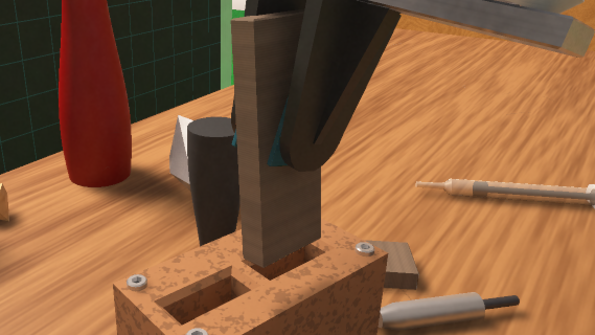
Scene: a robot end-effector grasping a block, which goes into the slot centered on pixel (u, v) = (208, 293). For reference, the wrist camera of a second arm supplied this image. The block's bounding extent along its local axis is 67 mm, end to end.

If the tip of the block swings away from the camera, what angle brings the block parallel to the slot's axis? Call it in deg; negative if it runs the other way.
5
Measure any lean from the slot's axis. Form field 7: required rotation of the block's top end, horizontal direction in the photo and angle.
Right, 4°
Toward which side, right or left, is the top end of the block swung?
left
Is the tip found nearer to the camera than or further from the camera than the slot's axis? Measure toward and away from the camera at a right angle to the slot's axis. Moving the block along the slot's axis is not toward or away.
Further
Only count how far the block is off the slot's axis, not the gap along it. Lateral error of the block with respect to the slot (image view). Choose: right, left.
Right
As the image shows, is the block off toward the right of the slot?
Yes
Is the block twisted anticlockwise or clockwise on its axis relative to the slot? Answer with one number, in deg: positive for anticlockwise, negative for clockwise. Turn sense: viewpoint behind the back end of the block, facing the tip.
2
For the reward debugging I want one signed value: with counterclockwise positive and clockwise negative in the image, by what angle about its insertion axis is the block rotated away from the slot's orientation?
2°
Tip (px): (283, 249)
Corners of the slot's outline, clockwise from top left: (162, 302), (231, 270), (251, 284), (181, 319)
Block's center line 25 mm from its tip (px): (281, 169)
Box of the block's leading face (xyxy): [245, 231, 318, 268]
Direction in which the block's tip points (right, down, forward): [0.06, 0.95, 0.32]
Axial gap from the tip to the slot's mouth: 14 mm
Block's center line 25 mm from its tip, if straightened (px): (287, 171)
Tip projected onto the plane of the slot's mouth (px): (281, 288)
